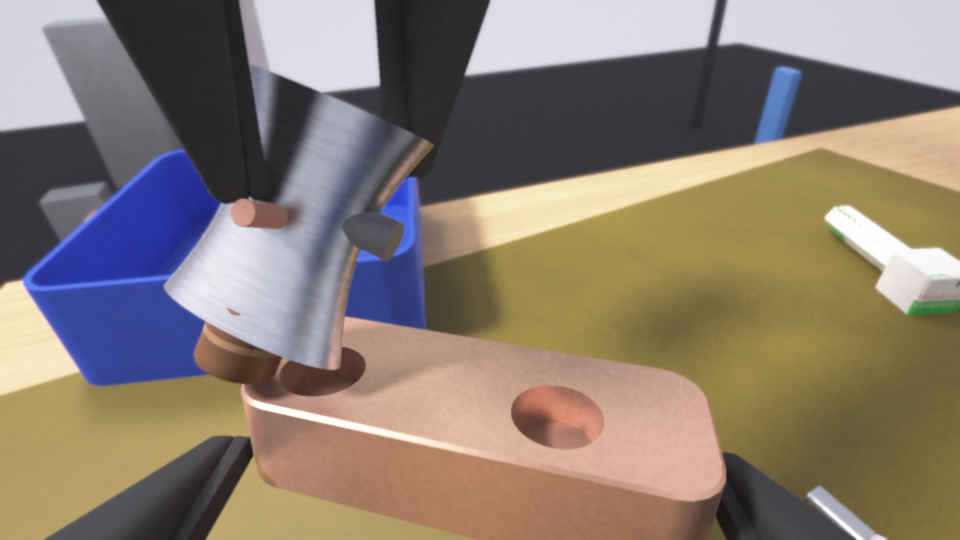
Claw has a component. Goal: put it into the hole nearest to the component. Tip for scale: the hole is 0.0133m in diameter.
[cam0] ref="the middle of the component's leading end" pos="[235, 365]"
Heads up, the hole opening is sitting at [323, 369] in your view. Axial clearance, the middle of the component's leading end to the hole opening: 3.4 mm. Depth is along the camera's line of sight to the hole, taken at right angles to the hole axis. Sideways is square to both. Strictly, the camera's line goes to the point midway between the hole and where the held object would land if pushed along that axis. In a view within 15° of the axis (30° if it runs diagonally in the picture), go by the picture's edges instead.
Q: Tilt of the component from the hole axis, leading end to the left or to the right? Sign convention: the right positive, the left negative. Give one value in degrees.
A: -28
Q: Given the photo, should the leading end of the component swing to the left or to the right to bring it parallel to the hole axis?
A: right
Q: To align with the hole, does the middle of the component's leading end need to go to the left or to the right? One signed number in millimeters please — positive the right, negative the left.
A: 12.2
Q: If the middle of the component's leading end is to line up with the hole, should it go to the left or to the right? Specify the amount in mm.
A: right, 12.2 mm
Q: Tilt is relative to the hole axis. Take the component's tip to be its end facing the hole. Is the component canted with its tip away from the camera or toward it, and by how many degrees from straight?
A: Tip toward the camera, 7°
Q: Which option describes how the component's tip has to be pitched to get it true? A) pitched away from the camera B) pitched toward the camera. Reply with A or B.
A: A
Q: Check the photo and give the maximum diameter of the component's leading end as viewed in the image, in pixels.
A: 80 px
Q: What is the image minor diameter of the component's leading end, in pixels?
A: 33 px
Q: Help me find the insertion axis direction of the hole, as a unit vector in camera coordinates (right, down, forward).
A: [-0.03, 0.91, 0.40]
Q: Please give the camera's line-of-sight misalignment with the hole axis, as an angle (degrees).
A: 55°
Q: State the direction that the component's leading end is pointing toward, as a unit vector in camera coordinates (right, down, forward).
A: [-0.40, 0.91, 0.09]
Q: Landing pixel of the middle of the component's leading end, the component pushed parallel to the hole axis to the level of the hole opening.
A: [239, 384]
